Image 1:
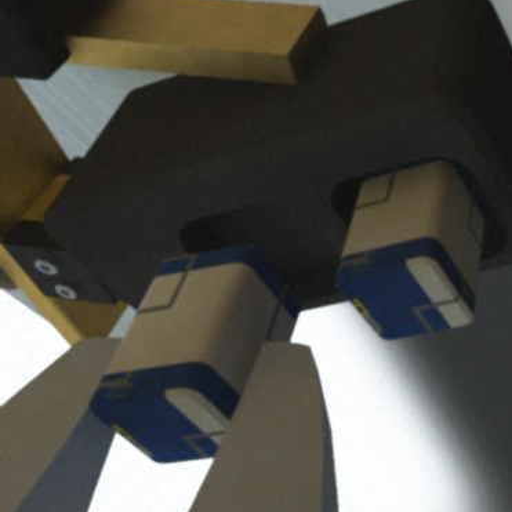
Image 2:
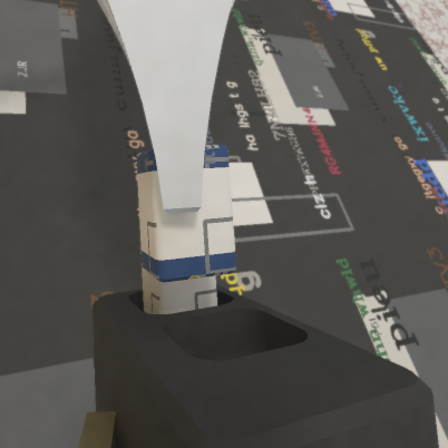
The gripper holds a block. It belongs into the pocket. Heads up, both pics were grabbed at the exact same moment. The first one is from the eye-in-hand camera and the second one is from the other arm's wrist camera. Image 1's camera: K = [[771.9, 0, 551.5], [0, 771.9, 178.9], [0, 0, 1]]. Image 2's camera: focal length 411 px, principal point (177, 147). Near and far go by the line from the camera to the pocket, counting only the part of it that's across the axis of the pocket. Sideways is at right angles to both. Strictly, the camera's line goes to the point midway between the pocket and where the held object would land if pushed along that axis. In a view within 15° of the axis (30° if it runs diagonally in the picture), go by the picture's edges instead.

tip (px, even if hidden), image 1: (235, 282)
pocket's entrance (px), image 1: (268, 258)
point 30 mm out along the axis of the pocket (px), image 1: (198, 444)
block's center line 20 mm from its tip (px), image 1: (178, 417)
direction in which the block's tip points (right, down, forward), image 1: [0.03, -0.68, 0.74]
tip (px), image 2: (187, 270)
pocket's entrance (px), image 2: (231, 330)
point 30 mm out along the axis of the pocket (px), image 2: (220, 160)
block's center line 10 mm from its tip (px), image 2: (183, 214)
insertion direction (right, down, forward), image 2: [0.06, 0.99, -0.10]
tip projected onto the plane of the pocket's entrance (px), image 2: (190, 332)
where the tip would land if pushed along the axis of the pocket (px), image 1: (259, 225)

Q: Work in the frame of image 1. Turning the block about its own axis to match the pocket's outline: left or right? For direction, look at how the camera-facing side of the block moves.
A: left

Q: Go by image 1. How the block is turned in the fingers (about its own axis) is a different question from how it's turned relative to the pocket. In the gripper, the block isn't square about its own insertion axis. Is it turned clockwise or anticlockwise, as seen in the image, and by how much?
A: anticlockwise, 17°

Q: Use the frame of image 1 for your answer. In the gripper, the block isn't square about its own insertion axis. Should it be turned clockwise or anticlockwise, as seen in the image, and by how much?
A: clockwise, 17°

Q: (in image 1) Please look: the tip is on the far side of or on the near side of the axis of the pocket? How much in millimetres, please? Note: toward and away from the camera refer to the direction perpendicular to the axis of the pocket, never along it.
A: near side, 7 mm

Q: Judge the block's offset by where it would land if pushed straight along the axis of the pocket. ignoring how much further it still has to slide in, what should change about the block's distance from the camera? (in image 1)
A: make it farther

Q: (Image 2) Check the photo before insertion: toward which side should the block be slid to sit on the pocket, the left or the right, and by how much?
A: The right, 7 mm

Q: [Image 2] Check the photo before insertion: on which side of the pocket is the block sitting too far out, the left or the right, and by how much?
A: The left, 7 mm
